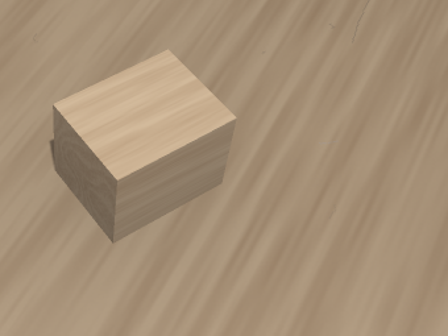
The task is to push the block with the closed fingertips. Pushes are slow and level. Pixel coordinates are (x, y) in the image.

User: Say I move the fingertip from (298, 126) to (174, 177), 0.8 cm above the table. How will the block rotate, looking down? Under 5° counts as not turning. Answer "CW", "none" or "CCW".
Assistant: CW

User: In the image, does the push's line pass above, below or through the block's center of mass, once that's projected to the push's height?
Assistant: Below it

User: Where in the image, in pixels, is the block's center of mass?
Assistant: (140, 145)

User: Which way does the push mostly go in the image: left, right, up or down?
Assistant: left
